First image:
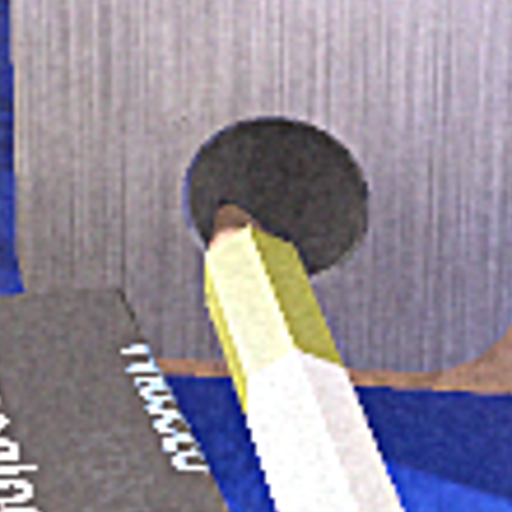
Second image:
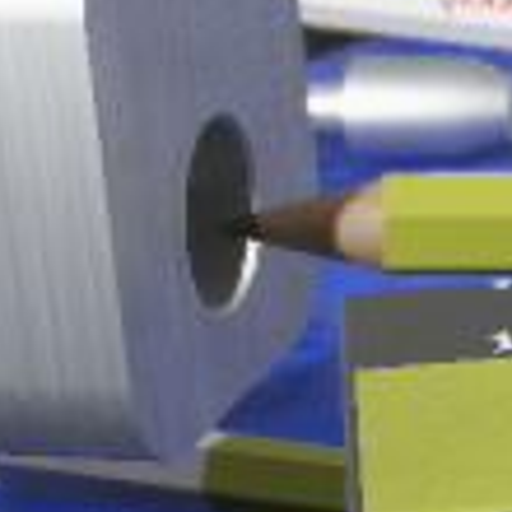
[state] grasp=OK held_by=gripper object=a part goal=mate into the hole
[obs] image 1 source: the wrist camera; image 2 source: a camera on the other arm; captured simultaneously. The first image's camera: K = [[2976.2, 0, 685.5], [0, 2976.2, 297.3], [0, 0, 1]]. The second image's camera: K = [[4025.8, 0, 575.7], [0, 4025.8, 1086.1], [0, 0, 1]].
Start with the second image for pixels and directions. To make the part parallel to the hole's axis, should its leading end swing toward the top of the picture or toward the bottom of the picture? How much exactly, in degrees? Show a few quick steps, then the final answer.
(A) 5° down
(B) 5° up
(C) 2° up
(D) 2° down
Leading end at (217, 227)
20 mm back along its center line: (470, 224)
If it were straight, that would be at (457, 234)
The difference has a component of 10.5 px toward the top of the picture
At about 13.01 px/mm, that's 10.5 / 13.01 = 0.8 mm
Its rear end leans asin(0.8 / 20) = 2° that way, so its leading end points toward the bottom of the picture
Answer: C

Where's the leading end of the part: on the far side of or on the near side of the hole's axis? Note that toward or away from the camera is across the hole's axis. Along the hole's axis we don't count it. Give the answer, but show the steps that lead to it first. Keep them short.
The second image: leading end at (217, 227), hole at (222, 215)
The first image: leading end at (223, 201), hole at (276, 204)
Let g be the gap along the axis, d the offset away from the second image's camera, and s the offset downward in the second image
s ≈ 0.9 mm
In the second image it looks -0.4 mm out along the axis: 0.93 g + 0.37 d = -0.4
In the first image it looks -4.4 mm across the axis (right is positive): 0.99 d - 0.1 s = -4.4
Solving: g = 1.3 mm, d = -4.4 mm
Answer: Near side

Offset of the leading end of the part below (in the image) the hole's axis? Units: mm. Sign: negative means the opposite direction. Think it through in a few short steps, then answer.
Leading end at (217, 227), hole at (222, 215)
Gap along the axis ≈ 1.3 mm
Pushed straight in, it lands at (202, 226)
Its miss has a component of 11.8 px toward the bottom of the picture
Scale that way ≈ 12.81 px/mm
Offset = 11.8 / 12.81 = 0.9 mm
Answer: 0.9

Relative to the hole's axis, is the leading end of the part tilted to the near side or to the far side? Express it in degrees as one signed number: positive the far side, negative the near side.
-16
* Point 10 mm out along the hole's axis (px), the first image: (263, 251)
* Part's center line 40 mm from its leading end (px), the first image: (312, 438)
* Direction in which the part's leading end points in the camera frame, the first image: [-0.29, -0.47, 0.83]
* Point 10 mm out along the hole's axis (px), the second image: (340, 218)
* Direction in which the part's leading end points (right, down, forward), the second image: [-1.00, 0.01, 0.00]
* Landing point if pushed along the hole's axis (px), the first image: (225, 195)

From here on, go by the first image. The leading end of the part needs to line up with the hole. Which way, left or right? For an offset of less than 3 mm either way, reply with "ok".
Right

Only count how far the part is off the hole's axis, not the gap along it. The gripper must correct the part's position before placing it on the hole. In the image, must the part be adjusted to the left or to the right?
To the right
